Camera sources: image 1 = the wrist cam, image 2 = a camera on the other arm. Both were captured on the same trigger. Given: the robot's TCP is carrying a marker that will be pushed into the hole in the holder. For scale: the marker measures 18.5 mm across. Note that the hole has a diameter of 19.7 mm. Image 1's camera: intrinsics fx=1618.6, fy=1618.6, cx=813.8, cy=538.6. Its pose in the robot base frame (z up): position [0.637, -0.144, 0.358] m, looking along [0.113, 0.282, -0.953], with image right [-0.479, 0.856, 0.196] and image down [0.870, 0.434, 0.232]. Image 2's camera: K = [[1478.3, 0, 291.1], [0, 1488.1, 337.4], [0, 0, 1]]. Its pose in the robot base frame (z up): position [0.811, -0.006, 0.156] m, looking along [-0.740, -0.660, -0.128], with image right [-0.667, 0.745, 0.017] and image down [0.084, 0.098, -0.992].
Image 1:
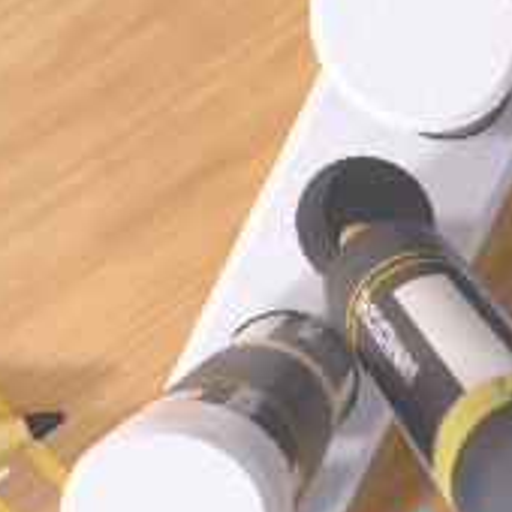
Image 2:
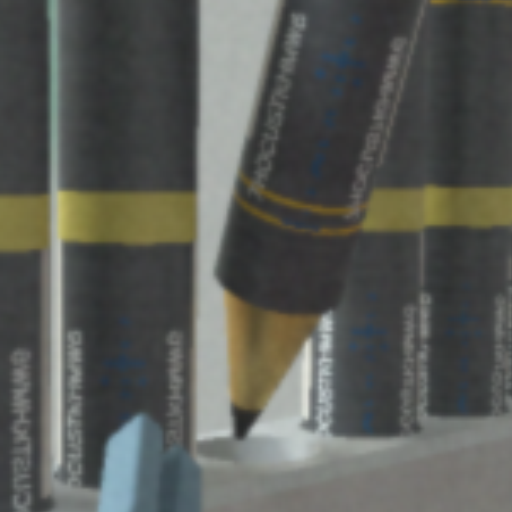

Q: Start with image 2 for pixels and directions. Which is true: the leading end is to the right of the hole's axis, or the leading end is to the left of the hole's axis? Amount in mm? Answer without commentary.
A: 2 mm left
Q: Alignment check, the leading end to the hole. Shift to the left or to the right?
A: Right
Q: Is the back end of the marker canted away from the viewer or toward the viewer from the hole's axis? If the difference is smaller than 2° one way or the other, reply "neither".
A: Toward
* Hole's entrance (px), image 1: (366, 225)
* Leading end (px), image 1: (349, 228)
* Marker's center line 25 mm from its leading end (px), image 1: (394, 287)
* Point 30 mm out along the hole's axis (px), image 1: (350, 236)
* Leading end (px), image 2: (239, 437)
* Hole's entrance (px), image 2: (254, 448)
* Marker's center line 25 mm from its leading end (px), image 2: (277, 286)
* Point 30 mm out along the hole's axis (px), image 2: (257, 243)
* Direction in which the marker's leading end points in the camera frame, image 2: [-0.23, 0.87, 0.44]
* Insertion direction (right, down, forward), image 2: [-0.02, 0.99, 0.13]
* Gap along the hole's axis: 2 mm
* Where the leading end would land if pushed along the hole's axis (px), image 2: (239, 447)
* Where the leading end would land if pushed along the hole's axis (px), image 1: (350, 227)
